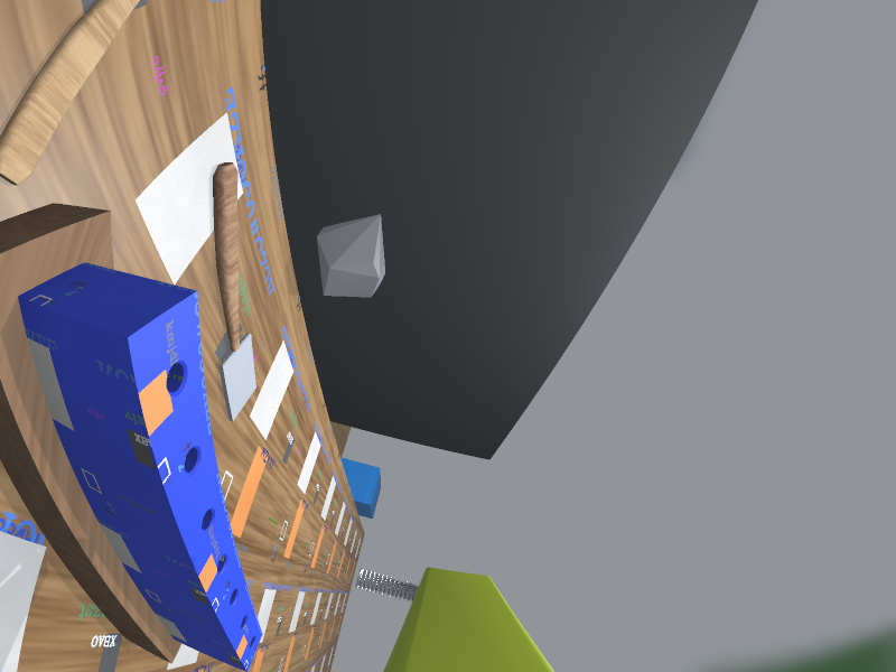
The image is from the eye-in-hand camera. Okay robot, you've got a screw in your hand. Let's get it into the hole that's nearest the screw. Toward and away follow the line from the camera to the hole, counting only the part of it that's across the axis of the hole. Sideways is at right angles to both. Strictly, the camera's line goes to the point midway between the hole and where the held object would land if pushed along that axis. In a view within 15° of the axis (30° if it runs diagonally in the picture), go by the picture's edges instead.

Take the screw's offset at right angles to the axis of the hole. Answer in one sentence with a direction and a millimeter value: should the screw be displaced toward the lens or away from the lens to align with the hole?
It should be displaced 7 mm away from the lens.
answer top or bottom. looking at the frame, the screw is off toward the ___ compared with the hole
bottom
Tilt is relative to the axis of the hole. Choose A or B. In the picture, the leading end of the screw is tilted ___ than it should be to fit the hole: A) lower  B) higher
B
